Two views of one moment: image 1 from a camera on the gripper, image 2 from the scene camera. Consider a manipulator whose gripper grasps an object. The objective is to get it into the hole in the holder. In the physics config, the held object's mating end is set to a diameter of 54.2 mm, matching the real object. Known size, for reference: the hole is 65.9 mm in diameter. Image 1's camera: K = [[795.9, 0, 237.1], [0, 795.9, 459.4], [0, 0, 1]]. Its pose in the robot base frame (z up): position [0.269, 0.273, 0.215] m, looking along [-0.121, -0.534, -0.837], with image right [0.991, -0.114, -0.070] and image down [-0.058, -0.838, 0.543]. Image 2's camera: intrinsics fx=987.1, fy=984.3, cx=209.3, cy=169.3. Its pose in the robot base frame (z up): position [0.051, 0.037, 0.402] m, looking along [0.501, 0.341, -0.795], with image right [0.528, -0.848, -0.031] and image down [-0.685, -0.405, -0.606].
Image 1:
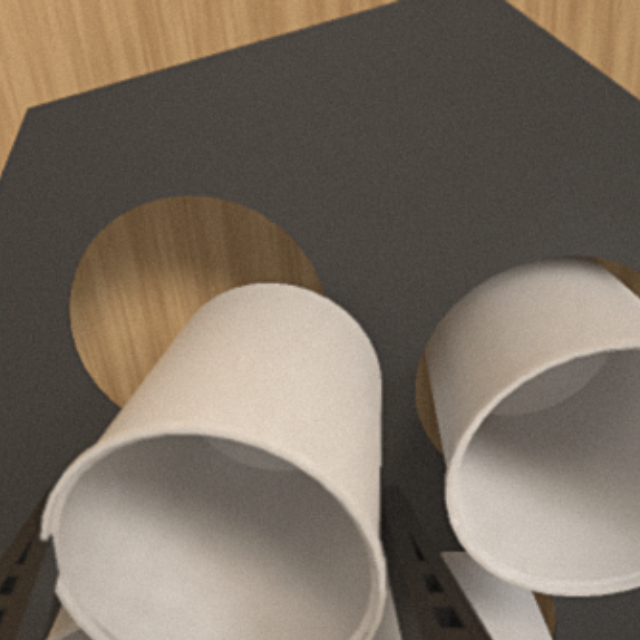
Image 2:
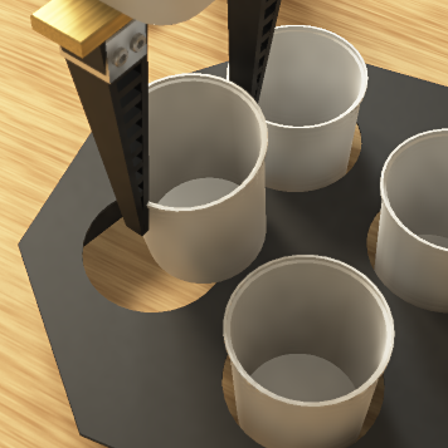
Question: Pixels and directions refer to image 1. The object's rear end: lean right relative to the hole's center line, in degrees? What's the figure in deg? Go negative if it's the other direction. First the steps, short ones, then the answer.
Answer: Leading end at (274, 384)
50 mm back along its center line: (235, 498)
If it were straight, that would be at (266, 498)
The difference has a component of 30.4 px left
At about 4.89 px/mm, that's 30.4 / 4.89 = 6.2 mm
Its rear end leans asin(6.2 / 50) = 7° that way, so its leading end points right
Final answer: -7
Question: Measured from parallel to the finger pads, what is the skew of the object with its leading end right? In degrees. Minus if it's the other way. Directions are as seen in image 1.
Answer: 11
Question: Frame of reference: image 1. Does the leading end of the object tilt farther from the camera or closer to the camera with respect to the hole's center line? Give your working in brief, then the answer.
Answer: If it were straight, the object would be seen about 28° from end-on
It's seen about 29° from end-on
Its rear end leans 29 - 28 = 1° farther from the camera, so its leading end points closer to the camera
Final answer: closer
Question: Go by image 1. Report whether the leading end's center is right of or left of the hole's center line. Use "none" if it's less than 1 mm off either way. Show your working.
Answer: Leading end at (274, 384), hole at (197, 328)
Gap along the axis ≈ 3.6 mm
Pushed straight in, it lands at (274, 377)
Its miss has a component of 84.4 px right
Scale that way ≈ 3.9 px/mm
Offset = 84.4 / 3.9 = 21.6 mm
Final answer: right
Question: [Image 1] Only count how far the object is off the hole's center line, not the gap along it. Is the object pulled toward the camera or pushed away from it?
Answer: pushed
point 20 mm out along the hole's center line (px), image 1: (187, 363)
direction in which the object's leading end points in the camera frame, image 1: [0.20, -0.54, 0.82]
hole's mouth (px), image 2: (155, 247)
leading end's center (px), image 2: (205, 228)
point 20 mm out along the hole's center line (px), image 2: (152, 222)
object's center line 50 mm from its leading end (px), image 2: (193, 171)
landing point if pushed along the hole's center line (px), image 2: (206, 233)
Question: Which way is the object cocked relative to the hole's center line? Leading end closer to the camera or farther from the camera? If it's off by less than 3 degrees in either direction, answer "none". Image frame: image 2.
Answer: farther
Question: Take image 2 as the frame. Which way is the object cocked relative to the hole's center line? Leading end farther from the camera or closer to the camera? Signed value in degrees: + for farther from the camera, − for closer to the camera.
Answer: 6
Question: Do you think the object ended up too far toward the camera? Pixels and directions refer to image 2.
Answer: No
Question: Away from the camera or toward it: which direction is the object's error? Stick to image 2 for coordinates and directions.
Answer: Away from the camera.
